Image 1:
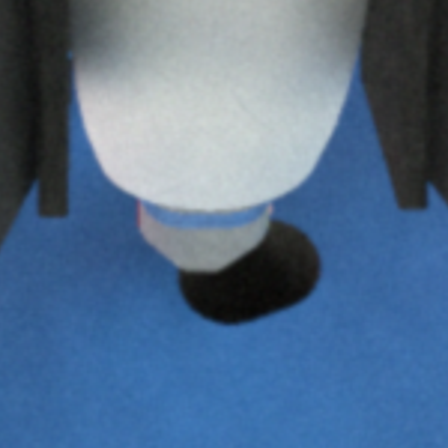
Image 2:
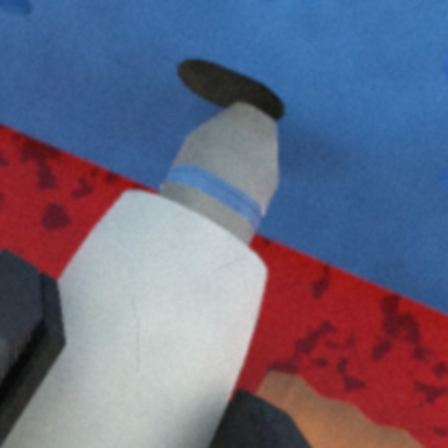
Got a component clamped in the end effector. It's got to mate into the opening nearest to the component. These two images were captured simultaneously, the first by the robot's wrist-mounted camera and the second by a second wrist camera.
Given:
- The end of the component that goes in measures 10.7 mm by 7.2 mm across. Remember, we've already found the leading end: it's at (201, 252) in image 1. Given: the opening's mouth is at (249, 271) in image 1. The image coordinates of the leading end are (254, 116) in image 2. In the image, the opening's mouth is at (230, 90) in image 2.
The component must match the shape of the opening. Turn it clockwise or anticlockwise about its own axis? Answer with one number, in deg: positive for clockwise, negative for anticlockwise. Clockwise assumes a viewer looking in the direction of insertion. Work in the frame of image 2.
-21

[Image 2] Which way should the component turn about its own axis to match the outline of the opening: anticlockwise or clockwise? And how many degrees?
anticlockwise, 21°

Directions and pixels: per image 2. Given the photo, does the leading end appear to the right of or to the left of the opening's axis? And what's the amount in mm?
right, 3.4 mm

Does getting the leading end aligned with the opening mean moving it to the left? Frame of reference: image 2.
yes

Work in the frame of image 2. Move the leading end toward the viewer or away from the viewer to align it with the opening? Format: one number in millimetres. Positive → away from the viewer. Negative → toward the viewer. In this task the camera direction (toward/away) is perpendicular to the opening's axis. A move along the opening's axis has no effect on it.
-2.7

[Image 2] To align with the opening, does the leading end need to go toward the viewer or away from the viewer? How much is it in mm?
toward, 2.7 mm
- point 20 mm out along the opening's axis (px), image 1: (260, 133)
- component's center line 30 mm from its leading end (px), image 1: (214, 37)
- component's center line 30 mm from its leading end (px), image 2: (132, 361)
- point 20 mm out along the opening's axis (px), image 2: (149, 253)
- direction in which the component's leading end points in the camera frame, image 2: [0.44, -0.85, 0.28]
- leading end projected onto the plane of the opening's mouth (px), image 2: (254, 115)
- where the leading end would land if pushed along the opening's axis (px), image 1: (201, 253)

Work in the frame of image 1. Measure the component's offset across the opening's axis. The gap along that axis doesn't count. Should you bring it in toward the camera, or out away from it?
In toward the camera

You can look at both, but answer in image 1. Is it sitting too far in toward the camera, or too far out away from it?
Too far out away from it

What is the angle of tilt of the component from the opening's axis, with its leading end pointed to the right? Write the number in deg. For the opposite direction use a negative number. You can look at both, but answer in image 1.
-1

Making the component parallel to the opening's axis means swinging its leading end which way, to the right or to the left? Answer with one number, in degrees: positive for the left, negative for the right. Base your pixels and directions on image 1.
-1
